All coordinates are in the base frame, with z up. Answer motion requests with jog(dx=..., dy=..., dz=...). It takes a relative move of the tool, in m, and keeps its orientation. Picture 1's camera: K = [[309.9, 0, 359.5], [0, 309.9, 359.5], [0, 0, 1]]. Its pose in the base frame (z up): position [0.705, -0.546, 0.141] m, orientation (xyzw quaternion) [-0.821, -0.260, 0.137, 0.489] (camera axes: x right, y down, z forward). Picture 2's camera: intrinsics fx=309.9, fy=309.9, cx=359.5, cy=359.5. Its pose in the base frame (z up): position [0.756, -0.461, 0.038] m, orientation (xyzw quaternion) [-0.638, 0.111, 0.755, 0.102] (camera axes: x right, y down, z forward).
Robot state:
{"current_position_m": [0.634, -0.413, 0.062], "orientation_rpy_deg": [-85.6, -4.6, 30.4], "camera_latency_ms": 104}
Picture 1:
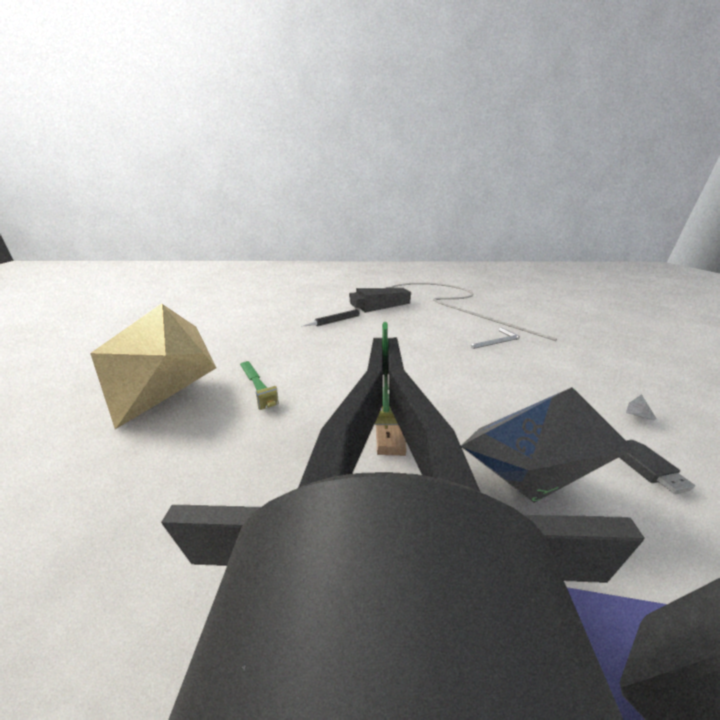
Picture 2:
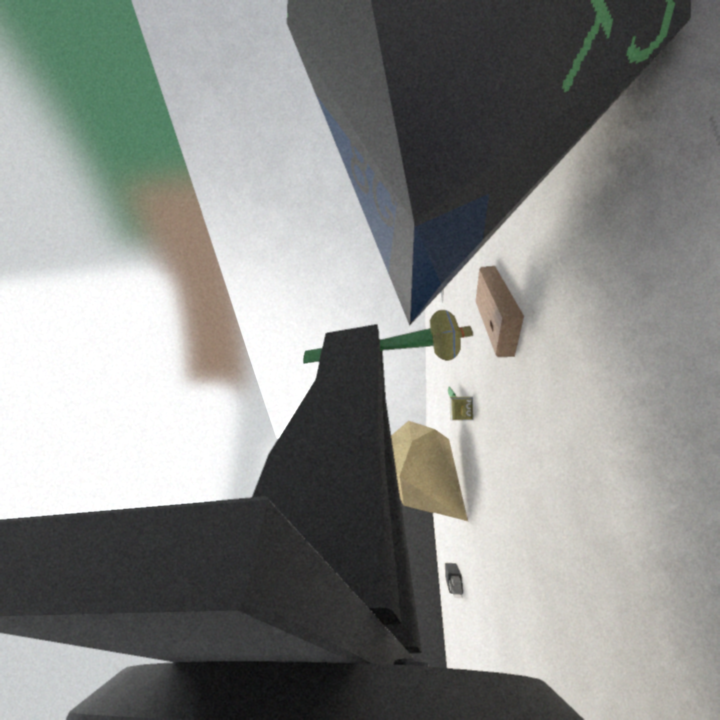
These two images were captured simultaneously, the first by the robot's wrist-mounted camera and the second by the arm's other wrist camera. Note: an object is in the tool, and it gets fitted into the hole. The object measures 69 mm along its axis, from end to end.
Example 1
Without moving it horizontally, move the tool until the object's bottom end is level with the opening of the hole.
jog(dx=0.000, dy=0.000, dz=-0.007)
